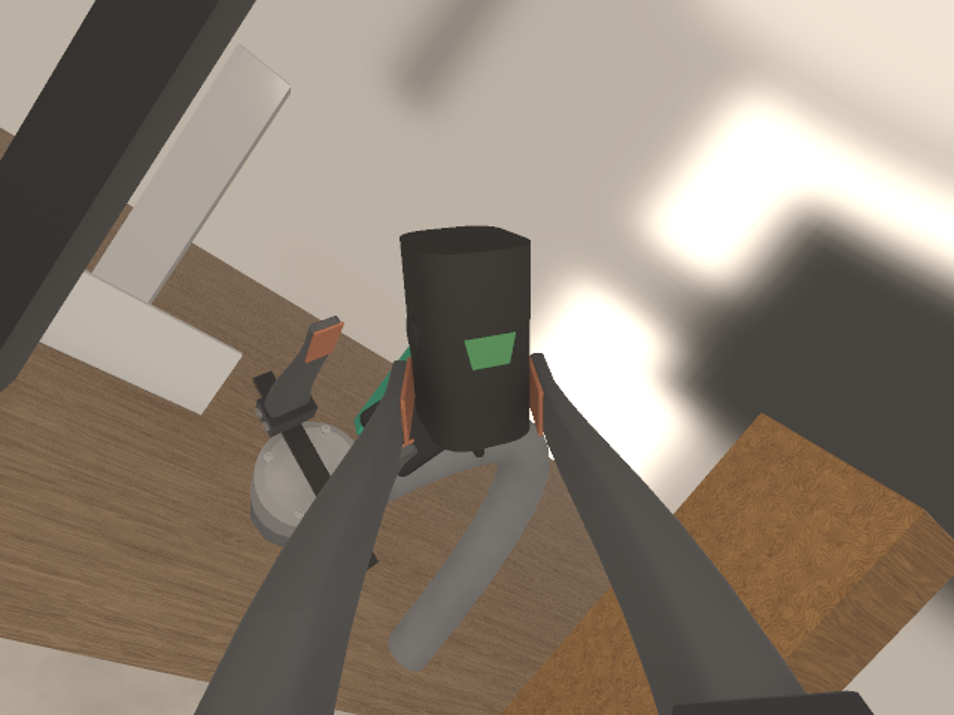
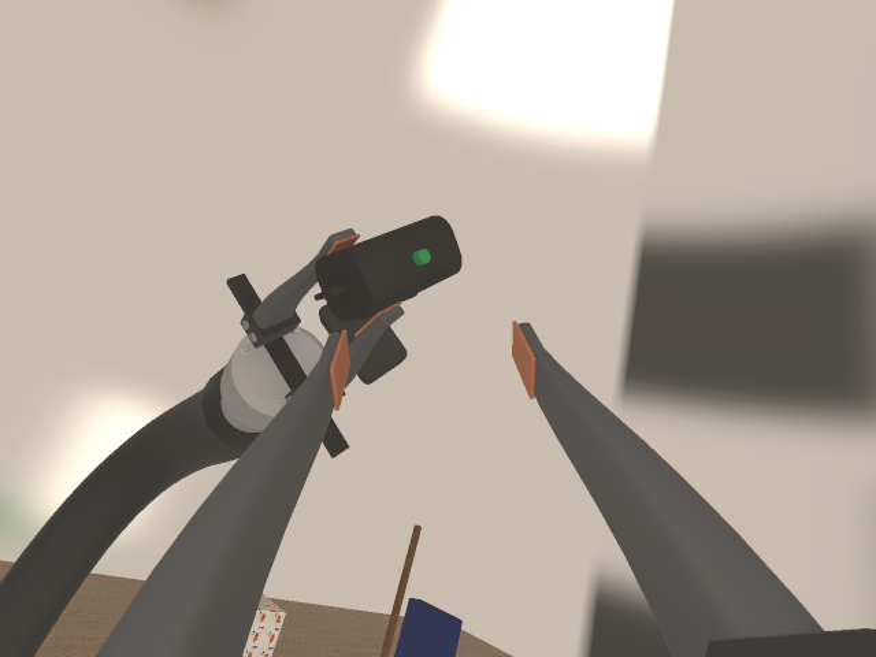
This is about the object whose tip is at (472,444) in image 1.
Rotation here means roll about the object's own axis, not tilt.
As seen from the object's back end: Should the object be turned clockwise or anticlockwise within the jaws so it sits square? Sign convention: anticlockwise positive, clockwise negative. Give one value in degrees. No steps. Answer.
-18
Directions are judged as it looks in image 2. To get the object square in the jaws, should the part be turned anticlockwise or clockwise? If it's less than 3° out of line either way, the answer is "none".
Anticlockwise
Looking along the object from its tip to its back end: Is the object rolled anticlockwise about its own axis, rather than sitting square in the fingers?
No
